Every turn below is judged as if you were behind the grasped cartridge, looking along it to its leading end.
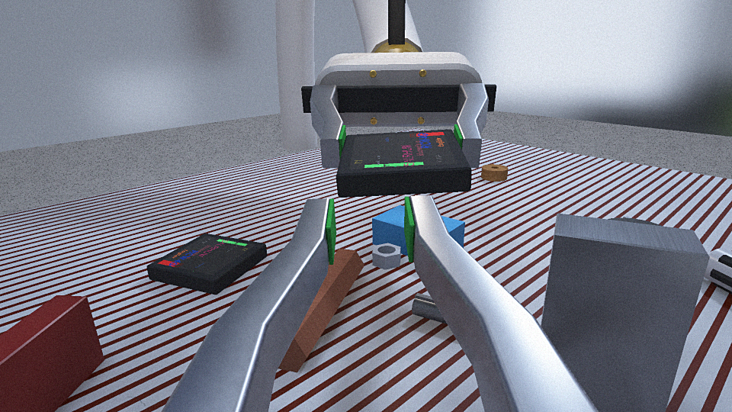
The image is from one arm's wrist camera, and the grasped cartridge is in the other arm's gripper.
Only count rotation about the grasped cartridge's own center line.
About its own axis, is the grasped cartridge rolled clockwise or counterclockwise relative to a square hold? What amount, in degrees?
clockwise, 3°
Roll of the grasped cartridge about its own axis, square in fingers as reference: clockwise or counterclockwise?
clockwise
